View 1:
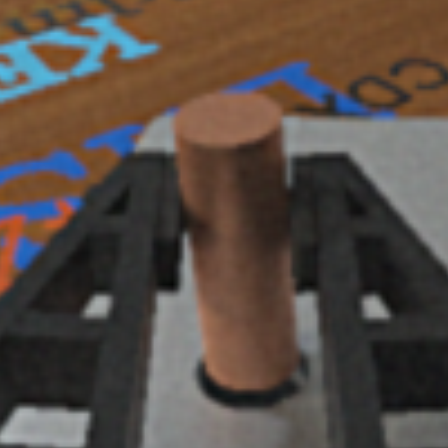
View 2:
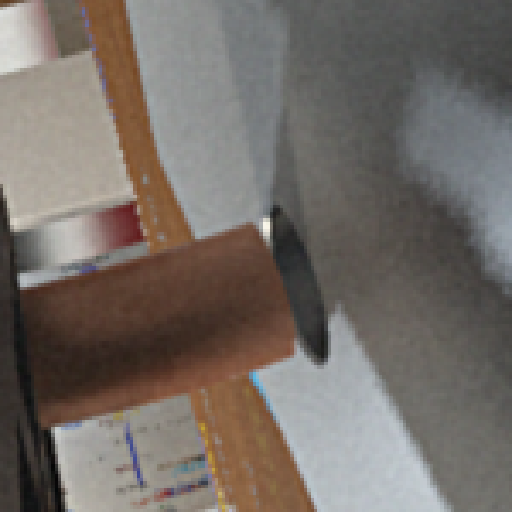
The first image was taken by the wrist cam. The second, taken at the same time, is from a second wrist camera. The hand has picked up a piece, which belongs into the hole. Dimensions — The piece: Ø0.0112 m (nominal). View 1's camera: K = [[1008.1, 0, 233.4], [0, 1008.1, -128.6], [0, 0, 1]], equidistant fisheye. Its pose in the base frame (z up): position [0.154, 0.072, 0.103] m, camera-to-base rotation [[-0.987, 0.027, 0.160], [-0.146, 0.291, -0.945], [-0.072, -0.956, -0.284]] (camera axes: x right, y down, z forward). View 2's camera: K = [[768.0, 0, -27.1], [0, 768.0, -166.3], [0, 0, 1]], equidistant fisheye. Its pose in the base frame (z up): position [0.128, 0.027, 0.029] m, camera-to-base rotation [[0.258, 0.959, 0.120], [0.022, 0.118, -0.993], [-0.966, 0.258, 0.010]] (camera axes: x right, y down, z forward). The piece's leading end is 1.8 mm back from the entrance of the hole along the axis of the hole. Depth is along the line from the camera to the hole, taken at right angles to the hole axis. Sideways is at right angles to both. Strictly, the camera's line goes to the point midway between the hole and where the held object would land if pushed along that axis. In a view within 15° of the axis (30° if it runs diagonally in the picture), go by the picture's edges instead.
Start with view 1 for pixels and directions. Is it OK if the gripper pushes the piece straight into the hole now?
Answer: Yes. It's lined up and straight, so slide it straight in.
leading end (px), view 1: (252, 358)
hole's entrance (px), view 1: (252, 370)
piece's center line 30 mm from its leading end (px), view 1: (230, 147)
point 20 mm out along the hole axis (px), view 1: (240, 241)
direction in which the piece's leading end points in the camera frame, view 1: [0.08, 0.96, 0.27]
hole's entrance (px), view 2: (294, 284)
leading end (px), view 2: (269, 290)
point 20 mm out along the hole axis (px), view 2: (27, 362)
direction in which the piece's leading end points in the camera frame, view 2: [0.96, -0.27, -0.02]
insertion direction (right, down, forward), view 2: [0.97, -0.26, -0.01]
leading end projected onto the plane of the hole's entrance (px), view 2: (292, 281)
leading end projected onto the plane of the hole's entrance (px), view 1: (253, 368)
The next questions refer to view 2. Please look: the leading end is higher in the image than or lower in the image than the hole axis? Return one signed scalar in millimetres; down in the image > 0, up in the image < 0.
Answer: 0
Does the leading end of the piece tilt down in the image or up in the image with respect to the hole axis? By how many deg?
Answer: 0 deg
